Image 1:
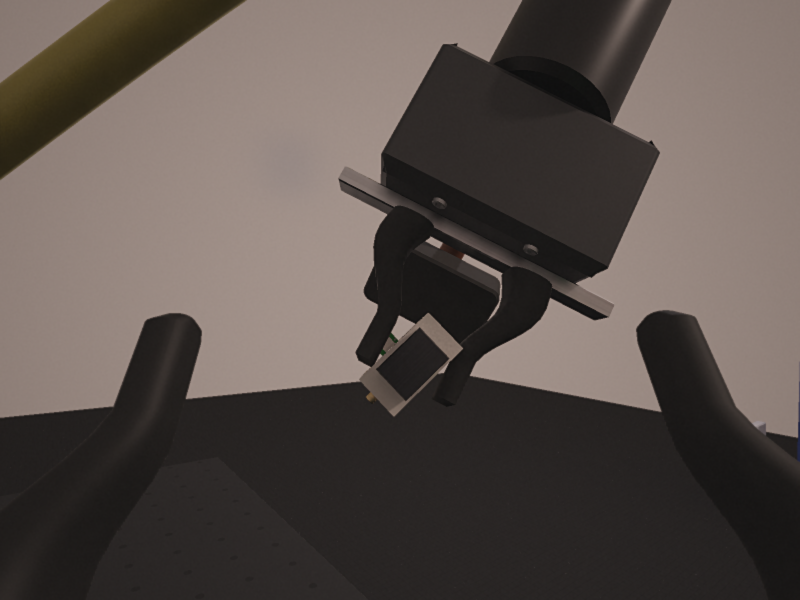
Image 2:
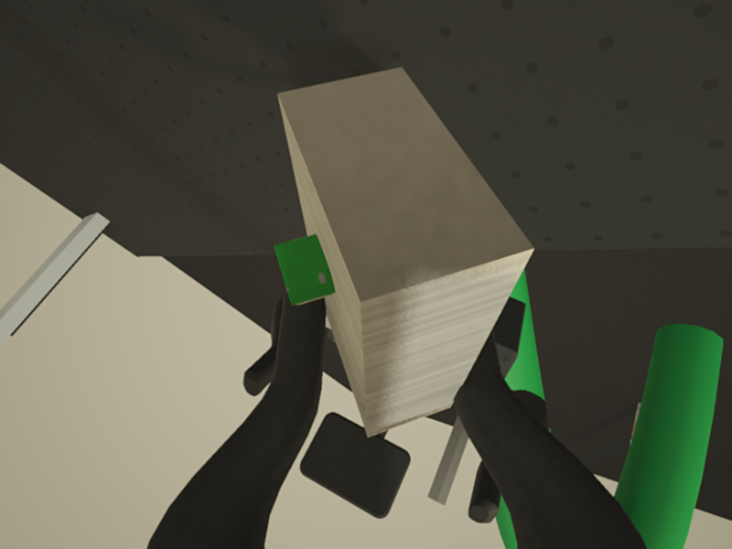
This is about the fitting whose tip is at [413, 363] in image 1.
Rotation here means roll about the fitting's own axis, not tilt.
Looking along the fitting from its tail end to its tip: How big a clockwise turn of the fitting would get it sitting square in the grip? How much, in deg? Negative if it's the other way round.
18.8
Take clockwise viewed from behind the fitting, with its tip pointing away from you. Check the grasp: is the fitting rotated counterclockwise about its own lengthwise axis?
yes
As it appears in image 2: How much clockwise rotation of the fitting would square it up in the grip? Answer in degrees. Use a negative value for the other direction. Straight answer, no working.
18.8
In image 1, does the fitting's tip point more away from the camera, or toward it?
toward
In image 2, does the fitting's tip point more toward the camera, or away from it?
away
